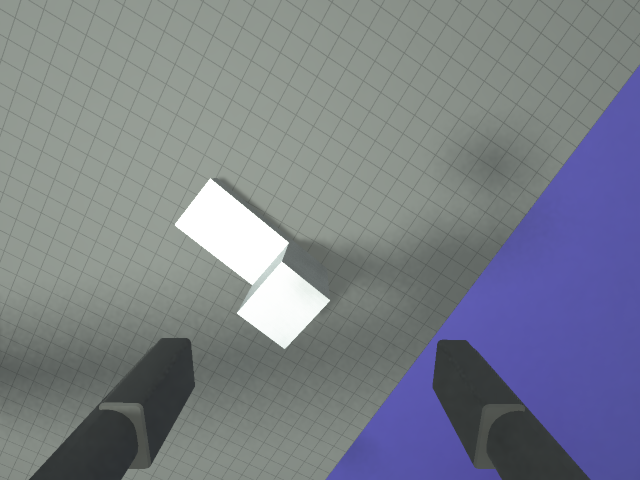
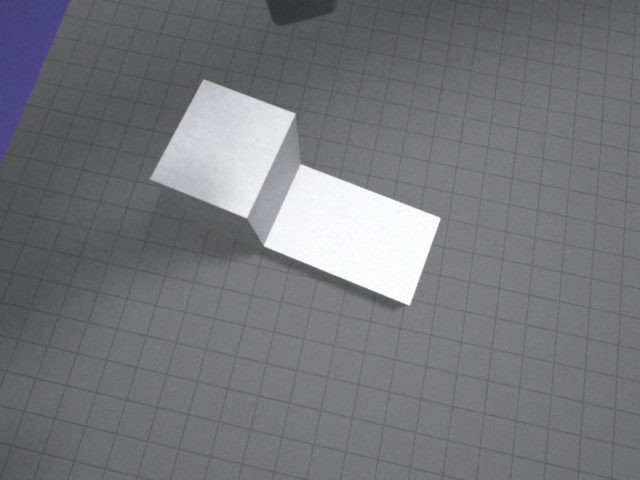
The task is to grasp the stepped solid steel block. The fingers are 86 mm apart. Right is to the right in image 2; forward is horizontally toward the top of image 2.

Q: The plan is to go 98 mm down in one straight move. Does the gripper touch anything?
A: No
